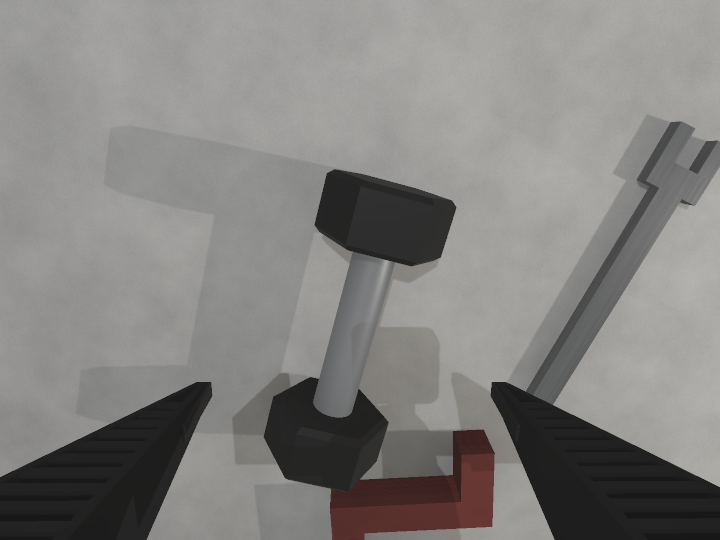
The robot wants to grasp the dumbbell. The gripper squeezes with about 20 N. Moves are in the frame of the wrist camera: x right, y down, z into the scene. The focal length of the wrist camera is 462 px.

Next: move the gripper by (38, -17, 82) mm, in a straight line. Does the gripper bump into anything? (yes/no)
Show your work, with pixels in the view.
Path of the gripper's tip: (352, 388) to (427, 315)
Height above the table: 135 mm to 52 mm
Nothing is in the way.
Answer: no
